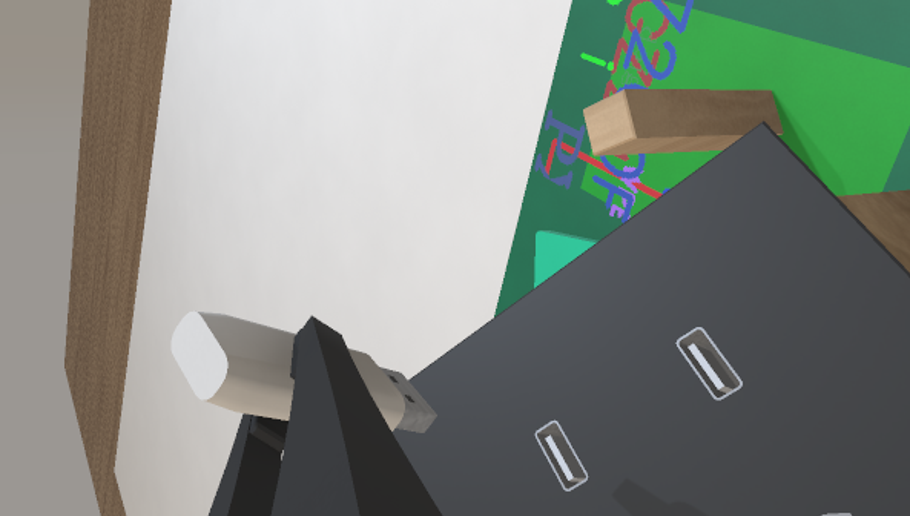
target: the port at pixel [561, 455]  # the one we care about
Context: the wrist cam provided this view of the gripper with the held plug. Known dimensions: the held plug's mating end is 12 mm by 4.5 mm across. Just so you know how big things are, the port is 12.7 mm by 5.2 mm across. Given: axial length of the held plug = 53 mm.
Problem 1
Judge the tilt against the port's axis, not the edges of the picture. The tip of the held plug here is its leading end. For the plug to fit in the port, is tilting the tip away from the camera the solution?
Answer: Yes
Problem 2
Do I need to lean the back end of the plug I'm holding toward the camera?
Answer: Yes.
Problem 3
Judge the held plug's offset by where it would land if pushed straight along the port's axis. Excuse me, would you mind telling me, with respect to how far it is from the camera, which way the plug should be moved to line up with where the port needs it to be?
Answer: Nearer the camera
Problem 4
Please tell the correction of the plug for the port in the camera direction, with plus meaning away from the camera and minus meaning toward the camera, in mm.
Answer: -13 mm
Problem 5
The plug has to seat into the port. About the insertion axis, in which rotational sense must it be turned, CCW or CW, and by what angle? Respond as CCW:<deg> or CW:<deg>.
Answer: CW:17
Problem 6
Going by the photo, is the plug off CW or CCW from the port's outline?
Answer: It's off 17° CCW.
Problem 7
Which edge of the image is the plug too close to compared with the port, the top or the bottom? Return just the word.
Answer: top
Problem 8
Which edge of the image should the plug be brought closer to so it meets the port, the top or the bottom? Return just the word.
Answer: bottom
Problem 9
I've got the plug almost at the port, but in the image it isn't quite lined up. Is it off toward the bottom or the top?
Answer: top
